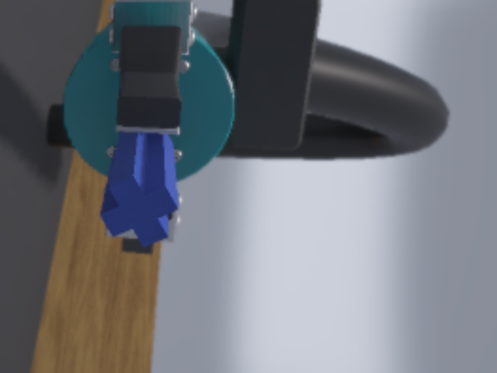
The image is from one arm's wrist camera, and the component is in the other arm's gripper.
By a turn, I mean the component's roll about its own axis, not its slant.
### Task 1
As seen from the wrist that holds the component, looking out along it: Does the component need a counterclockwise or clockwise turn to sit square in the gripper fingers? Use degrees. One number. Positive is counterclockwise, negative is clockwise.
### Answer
31
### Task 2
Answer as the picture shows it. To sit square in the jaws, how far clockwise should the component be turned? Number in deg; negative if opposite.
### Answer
31
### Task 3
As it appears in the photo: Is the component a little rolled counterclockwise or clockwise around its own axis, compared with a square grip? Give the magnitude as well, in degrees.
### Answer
Counterclockwise, 31°
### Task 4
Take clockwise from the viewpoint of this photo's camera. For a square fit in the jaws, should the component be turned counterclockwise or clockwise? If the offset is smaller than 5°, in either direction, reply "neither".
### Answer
Clockwise
